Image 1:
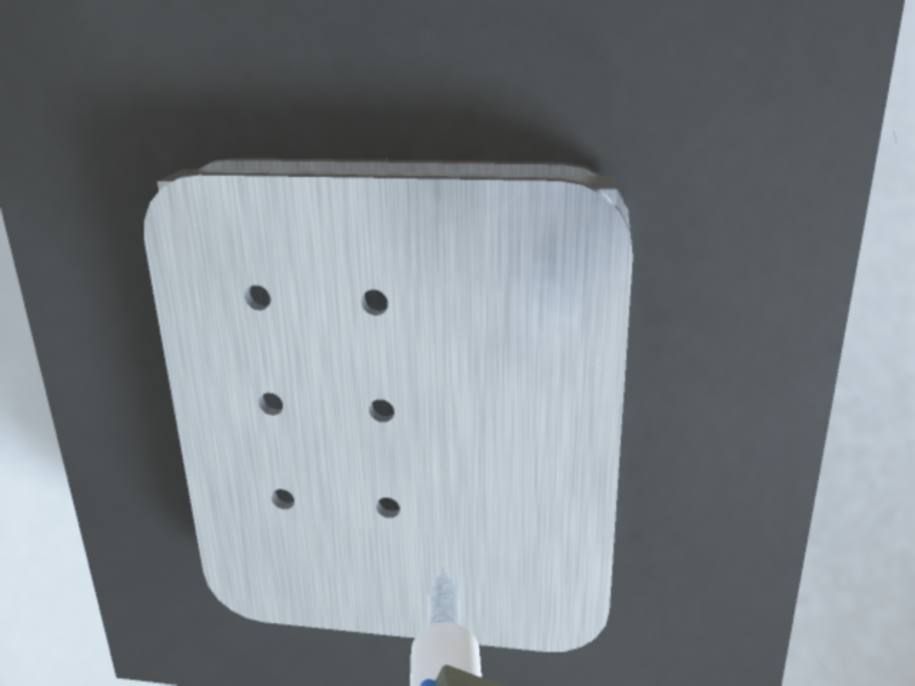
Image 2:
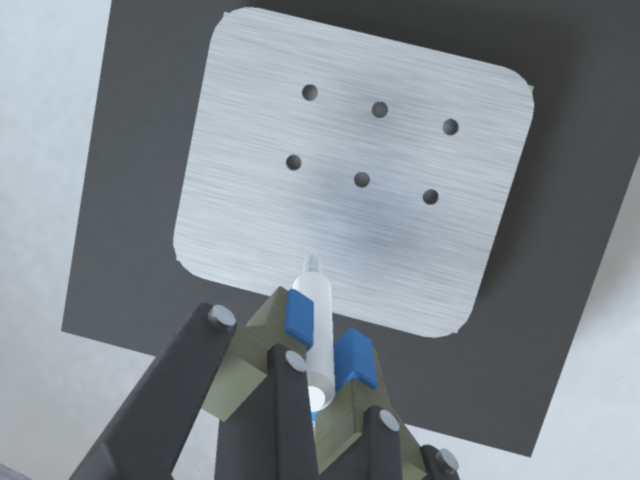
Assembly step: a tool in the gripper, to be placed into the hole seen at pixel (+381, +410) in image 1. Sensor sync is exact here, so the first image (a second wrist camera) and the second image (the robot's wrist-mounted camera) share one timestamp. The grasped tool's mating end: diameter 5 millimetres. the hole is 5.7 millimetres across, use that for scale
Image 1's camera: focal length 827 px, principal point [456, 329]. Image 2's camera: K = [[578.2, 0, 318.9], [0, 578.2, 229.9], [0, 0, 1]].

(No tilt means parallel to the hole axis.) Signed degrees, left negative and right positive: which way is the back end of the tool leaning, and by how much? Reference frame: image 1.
+8°
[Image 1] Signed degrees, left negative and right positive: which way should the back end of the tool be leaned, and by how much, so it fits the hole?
-8°
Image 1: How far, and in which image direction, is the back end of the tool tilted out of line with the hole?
8° to the right
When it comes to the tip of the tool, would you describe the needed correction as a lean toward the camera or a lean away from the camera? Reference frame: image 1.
Toward
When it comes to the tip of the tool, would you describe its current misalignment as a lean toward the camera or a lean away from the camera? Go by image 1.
Away
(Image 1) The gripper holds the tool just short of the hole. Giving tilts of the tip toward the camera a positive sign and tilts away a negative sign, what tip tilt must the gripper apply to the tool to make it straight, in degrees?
+11°
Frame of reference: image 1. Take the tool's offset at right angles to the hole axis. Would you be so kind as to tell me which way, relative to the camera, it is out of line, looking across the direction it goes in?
Away from the camera
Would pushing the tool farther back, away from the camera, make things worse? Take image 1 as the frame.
Yes
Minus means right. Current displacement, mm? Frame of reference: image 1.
-21.9 mm
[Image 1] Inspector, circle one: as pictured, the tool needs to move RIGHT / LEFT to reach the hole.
Left
